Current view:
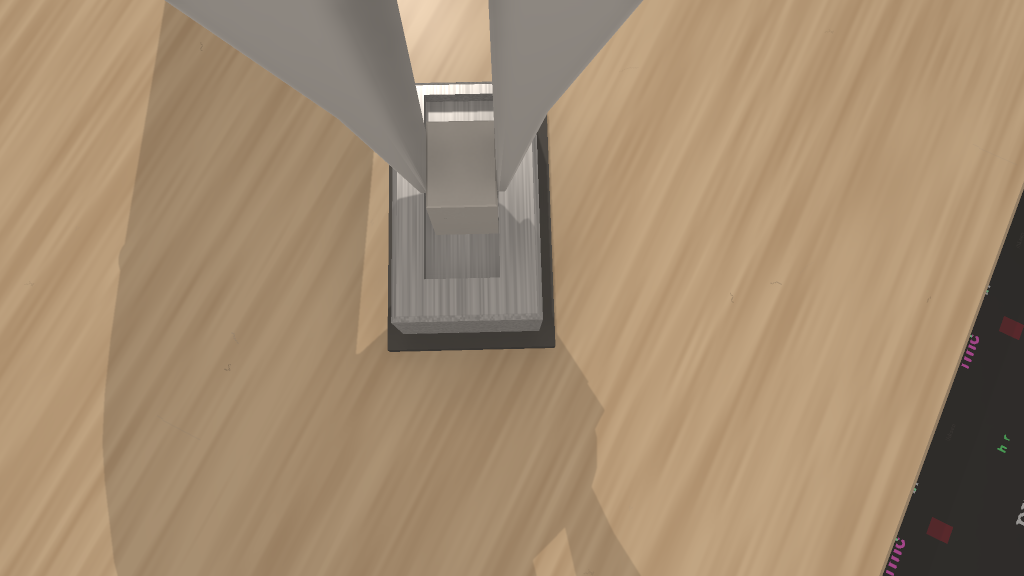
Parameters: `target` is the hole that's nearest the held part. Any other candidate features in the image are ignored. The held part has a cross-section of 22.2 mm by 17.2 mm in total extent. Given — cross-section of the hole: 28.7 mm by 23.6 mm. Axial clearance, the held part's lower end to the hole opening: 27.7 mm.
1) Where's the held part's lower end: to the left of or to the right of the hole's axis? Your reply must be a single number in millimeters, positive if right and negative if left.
3.7

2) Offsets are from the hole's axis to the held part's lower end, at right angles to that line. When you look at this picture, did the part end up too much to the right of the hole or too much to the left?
right

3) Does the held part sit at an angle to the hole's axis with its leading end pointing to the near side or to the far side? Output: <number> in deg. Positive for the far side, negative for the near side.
0

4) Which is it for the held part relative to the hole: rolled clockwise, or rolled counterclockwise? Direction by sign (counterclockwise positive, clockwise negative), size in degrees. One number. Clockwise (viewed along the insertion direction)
0

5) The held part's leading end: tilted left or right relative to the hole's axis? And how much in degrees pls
0 degrees

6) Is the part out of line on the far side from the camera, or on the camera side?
On the far side from the camera, 2.5 mm.
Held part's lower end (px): (466, 195)
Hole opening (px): (461, 233)
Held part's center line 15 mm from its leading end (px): (463, 177)
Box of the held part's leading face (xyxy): [435, 157, 498, 235]
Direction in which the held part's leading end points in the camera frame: [-0.01, 0.20, 0.98]
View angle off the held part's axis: 19 degrees
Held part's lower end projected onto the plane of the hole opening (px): (471, 223)
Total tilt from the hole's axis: 0 degrees
